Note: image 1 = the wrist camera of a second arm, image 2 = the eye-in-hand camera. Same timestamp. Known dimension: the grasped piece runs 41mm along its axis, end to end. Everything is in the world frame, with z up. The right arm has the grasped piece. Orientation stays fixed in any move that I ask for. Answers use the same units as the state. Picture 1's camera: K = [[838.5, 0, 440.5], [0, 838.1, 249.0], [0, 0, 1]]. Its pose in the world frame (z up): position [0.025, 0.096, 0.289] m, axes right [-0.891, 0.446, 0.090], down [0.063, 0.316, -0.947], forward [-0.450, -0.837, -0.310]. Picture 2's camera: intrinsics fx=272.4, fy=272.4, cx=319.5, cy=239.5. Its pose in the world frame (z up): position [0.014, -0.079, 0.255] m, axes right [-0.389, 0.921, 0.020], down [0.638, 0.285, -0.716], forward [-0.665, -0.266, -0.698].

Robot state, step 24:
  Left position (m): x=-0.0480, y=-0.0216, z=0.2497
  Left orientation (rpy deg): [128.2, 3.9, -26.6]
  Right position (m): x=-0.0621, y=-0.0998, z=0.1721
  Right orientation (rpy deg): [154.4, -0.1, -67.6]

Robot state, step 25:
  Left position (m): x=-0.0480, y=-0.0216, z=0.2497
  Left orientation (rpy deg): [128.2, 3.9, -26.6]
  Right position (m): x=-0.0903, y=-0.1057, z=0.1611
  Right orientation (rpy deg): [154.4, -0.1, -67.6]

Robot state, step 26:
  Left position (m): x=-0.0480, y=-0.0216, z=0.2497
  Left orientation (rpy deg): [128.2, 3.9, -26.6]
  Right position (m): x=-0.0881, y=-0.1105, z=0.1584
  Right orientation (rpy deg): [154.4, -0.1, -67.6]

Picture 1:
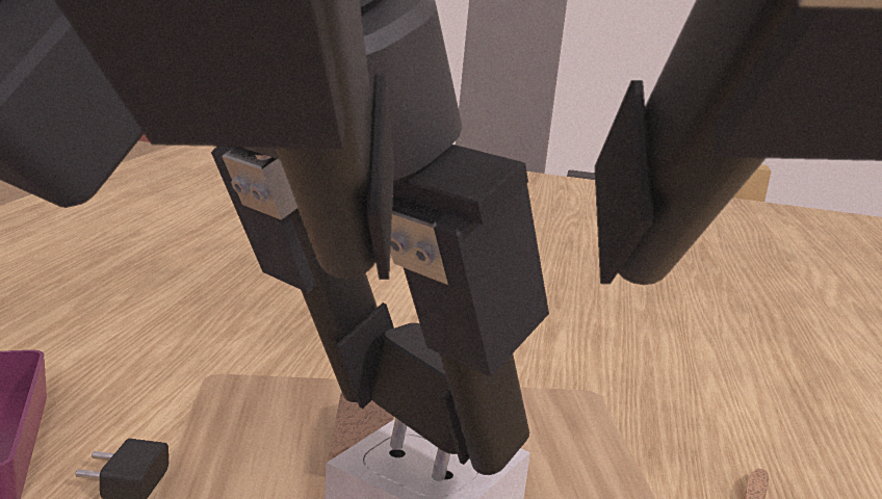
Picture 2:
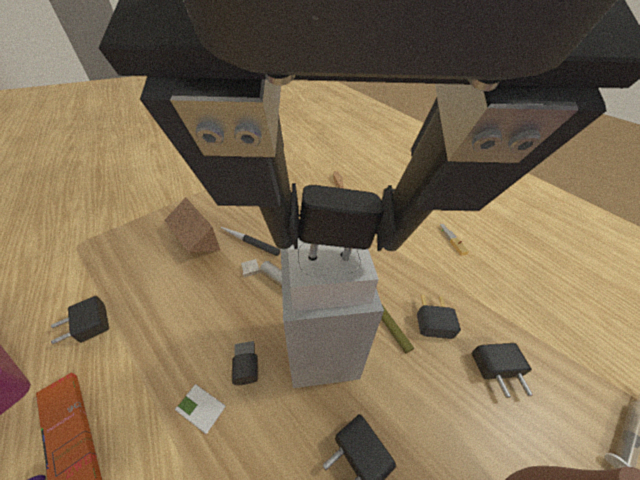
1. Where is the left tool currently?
x=-0.0480, y=-0.0216, z=0.2497

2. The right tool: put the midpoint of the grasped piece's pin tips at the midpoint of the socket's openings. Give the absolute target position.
x=-0.0902, y=-0.1113, z=0.1569
